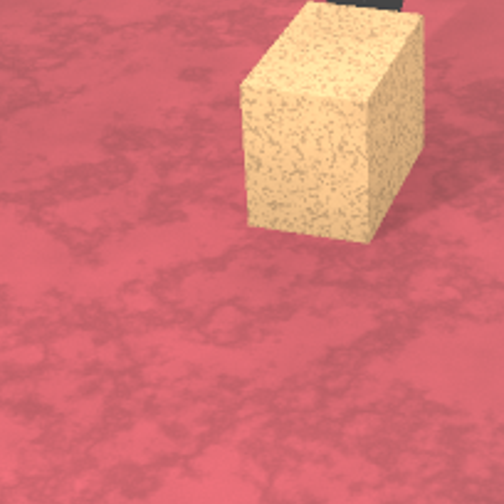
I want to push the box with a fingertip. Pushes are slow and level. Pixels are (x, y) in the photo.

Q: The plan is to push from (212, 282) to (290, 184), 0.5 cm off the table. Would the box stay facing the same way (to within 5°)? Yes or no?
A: No
